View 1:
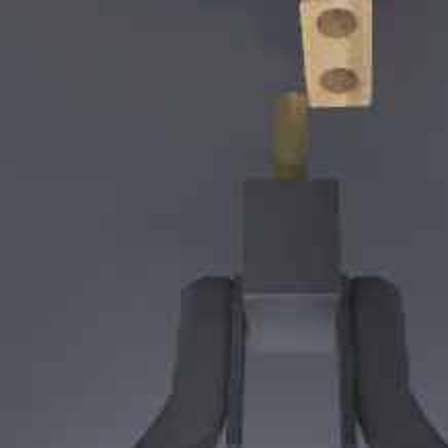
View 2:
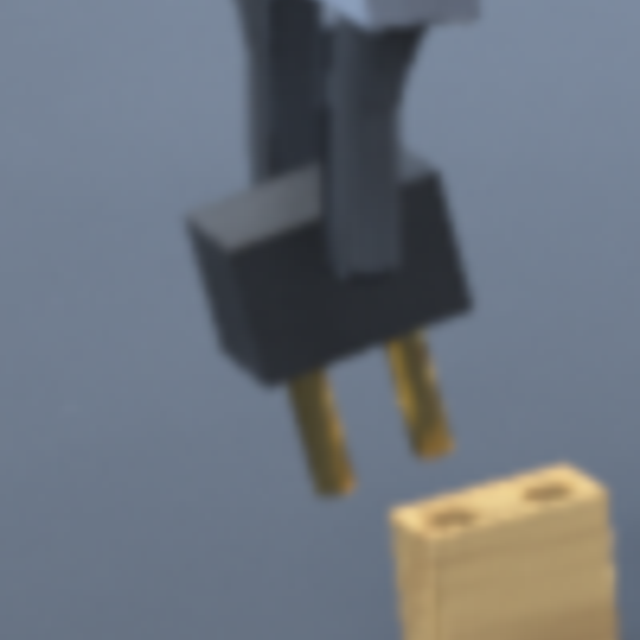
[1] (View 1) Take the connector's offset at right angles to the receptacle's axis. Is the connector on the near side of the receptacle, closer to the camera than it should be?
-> No
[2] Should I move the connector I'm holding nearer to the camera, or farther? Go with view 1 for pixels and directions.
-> I should move it nearer.
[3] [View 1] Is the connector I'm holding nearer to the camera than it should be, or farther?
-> It's farther than it should be.
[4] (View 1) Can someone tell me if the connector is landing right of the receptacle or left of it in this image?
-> It's landing left of it.
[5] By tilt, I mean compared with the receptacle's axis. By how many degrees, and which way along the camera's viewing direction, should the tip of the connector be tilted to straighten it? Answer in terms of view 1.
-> 9° away from the camera
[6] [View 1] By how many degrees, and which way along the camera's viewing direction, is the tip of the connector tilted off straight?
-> 9° toward the camera
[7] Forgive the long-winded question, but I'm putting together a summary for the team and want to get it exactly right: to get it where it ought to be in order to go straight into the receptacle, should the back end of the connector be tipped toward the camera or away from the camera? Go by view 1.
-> Toward
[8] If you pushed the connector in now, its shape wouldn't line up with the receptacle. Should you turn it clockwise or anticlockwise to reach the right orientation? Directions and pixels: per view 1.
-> Turn it anticlockwise.
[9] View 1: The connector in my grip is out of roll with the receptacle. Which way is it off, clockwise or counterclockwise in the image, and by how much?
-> Clockwise, by 4°.
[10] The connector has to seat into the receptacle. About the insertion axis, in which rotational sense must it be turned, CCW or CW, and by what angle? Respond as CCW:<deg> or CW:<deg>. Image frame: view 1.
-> CCW:4
